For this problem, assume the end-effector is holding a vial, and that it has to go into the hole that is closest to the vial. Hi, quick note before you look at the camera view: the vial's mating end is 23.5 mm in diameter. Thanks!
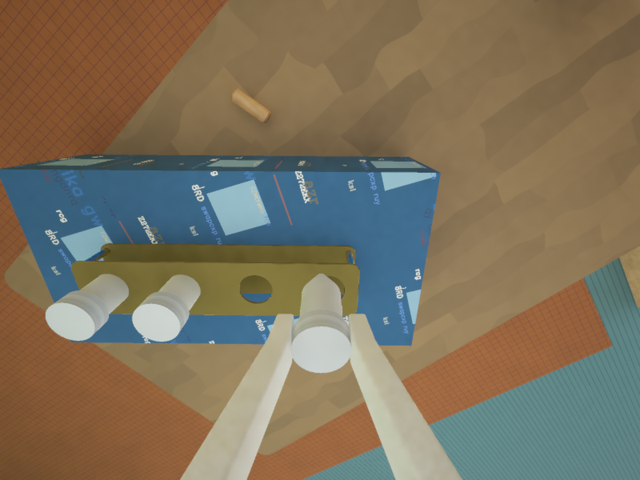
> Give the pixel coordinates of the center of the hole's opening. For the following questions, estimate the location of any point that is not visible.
(328, 290)

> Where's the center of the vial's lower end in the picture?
(321, 277)

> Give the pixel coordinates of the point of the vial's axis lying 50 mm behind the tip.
(321, 326)

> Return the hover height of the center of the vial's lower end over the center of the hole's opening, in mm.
6.5 mm

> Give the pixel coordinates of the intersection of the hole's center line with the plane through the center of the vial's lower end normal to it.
(328, 295)

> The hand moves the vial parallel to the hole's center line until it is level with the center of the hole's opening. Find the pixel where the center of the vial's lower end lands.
(321, 272)

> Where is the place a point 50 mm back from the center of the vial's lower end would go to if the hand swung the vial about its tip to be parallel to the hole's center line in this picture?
(320, 326)

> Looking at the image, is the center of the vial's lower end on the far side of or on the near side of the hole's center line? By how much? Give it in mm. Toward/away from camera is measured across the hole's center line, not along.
Near side, 14.9 mm

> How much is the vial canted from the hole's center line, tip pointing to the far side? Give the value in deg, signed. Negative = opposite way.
0.0
